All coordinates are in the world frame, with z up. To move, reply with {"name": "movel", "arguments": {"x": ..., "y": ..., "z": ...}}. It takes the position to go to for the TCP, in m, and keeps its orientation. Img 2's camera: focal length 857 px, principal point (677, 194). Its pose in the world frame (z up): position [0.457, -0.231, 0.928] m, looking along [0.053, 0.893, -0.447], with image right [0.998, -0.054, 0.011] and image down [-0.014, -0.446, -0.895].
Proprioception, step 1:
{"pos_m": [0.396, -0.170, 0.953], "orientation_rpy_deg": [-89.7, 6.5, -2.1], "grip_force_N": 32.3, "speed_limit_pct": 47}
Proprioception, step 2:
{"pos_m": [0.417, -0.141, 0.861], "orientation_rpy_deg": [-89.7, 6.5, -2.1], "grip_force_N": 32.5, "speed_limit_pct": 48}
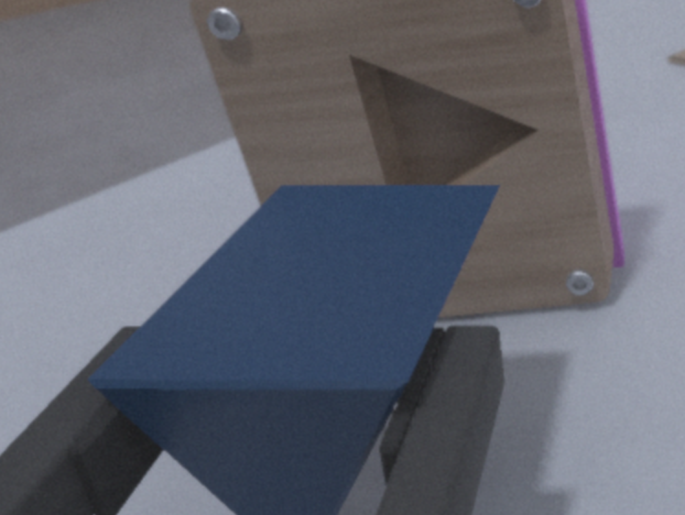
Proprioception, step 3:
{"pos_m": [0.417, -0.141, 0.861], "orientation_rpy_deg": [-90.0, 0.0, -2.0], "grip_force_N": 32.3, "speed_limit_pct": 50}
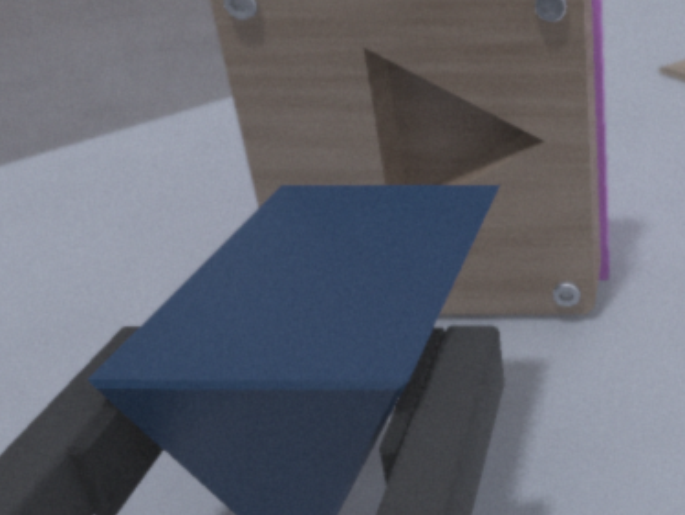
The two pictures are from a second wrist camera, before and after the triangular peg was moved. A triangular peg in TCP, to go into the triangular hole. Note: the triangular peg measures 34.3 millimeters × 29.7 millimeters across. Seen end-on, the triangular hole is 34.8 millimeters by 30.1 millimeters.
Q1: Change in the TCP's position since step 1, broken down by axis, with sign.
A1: [0.021, 0.029, -0.092]
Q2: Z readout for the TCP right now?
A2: 0.861
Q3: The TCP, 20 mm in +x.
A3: {"name": "movel", "arguments": {"x": 0.437, "y": -0.141, "z": 0.861}}
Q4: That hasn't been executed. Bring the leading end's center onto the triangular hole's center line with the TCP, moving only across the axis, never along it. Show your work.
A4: Now at [0.417, -0.141, 0.861]
Move by [0.000, 0.000, 0.007]
x: 0.417 + 0.000 = 0.417
y: -0.141 + 0.000 = -0.141
z: 0.861 + 0.007 = 0.868
So: {"name": "movel", "arguments": {"x": 0.417, "y": -0.141, "z": 0.868}}
